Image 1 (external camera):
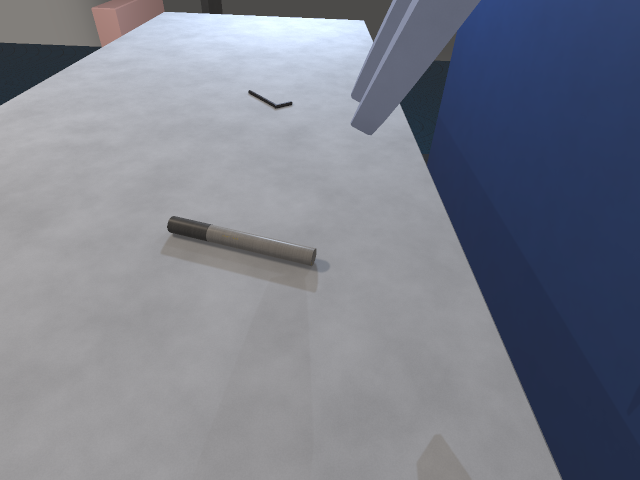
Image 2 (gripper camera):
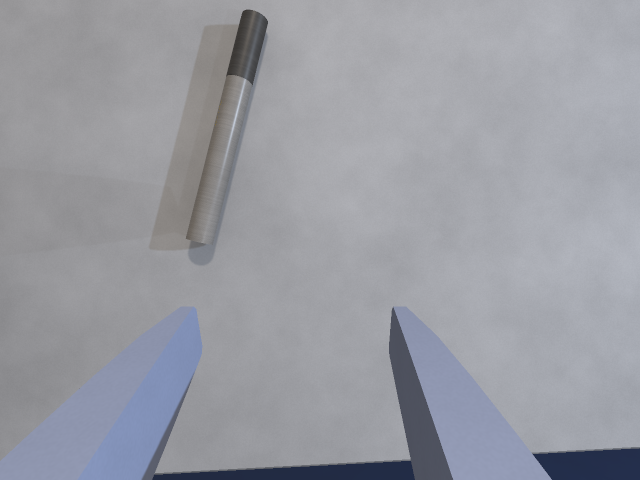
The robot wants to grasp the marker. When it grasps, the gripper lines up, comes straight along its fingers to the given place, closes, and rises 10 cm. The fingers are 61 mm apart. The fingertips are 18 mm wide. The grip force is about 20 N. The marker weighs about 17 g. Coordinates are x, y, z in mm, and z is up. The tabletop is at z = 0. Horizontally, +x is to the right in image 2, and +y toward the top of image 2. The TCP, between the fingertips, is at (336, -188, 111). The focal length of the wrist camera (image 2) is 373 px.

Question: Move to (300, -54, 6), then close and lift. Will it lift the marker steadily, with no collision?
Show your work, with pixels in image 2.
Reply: Open fingertips: (201, 73) and (300, 72)
Their height above the table: 6 mm
Way in: clear.
The fingers overlap it by 16 mm from their tips.
Width at the pads: 21 mm
Once gripped, the pads press on it head-on.
Weight: about 17 g
Center of mass: (227, 128)
The pads can hold that.
Answer: Yes.

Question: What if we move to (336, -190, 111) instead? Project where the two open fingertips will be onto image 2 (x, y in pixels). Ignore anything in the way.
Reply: (199, 334) and (390, 334)

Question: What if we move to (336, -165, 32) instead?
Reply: (250, 252) and (364, 252)

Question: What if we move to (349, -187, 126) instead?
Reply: (228, 334) and (446, 334)

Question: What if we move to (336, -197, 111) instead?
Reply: (199, 355) and (390, 355)

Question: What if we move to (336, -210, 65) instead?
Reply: (234, 355) and (372, 356)

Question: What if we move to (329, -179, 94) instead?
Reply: (196, 293) and (362, 293)

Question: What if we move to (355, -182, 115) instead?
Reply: (257, 308) and (454, 308)

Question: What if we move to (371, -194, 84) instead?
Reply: (310, 327) and (467, 327)
